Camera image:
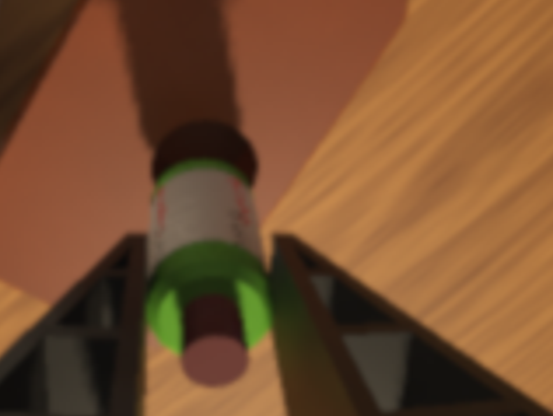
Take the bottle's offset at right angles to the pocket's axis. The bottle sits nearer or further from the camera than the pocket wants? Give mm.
Further, 2.6 mm.

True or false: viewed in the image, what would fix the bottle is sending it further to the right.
True
